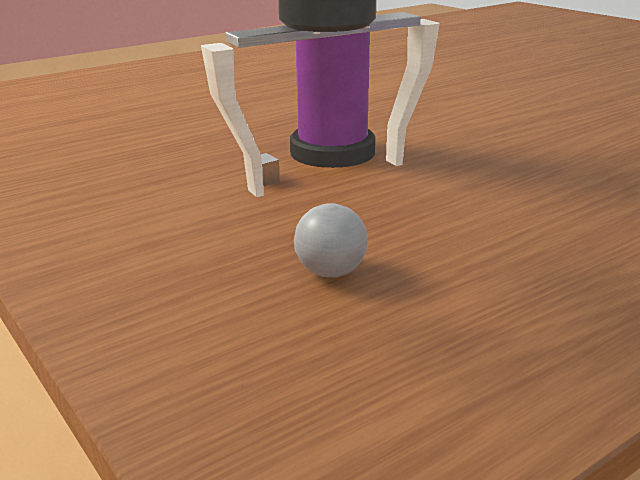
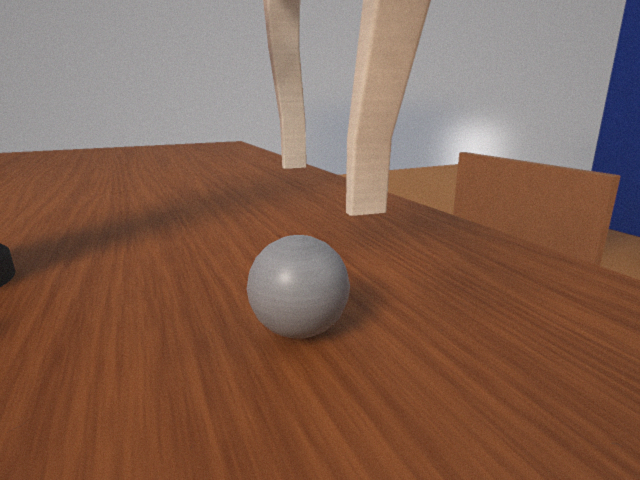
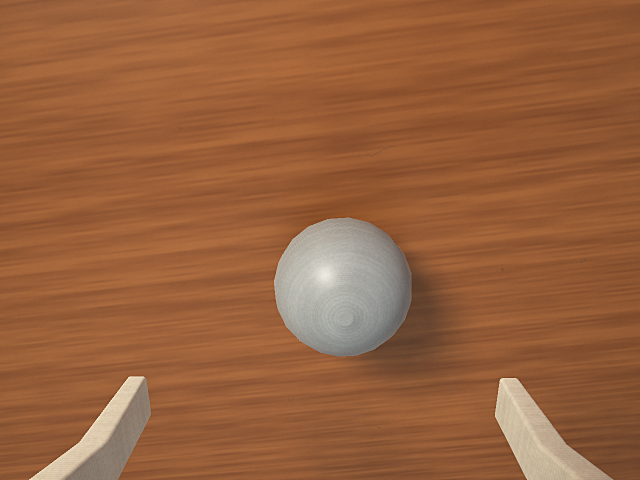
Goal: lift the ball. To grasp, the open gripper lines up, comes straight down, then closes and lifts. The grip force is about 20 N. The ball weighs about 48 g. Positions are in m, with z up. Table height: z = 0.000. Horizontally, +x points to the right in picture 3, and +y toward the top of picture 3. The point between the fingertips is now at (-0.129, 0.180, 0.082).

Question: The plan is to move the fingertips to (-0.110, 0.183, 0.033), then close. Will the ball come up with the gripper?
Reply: Yes.

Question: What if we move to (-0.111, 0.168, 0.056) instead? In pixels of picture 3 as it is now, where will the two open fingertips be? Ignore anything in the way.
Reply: (230, 381) and (521, 382)

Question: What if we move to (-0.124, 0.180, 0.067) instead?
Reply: (181, 368) and (499, 369)
